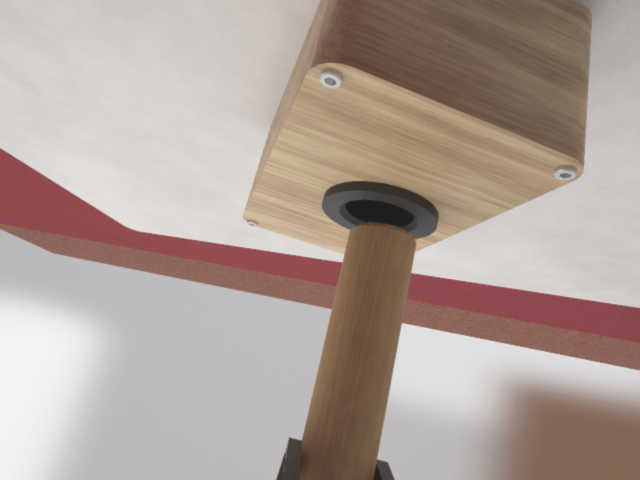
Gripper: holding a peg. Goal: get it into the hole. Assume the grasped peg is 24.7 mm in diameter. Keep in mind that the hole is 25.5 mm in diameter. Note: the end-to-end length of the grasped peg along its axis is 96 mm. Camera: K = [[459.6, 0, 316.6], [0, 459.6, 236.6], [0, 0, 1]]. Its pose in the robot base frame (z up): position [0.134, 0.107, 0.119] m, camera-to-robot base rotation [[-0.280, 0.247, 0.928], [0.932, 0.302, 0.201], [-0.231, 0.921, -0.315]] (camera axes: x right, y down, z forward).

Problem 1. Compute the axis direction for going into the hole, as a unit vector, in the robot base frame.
[0.00, 0.00, -1.00]
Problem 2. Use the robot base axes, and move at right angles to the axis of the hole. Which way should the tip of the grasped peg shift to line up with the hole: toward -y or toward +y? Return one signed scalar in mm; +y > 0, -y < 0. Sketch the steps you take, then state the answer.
Move to the right ≈ -3.1 mm, along [-0.34, 0.94, 0.00]
Move further from the camera ≈ -1.0 mm, along [0.94, 0.34, 0.00]
y: -3.1 × 0.94 + -1.0 × 0.34 = -3.3 mm
Answer: -3.3
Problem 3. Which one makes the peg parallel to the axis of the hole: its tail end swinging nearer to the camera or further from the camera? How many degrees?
2° nearer
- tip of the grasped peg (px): (383, 232)
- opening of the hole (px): (378, 217)
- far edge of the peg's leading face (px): (381, 241)
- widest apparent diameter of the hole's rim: 69 px
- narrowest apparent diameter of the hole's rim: 26 px
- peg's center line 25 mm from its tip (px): (370, 299)
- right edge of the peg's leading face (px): (411, 238)
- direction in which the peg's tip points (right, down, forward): [0.23, -0.93, 0.28]
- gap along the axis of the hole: 5.0 mm
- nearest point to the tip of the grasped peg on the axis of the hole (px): (375, 230)
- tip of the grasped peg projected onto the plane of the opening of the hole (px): (386, 220)
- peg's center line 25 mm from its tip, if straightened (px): (370, 298)
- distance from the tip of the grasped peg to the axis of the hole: 3.3 mm
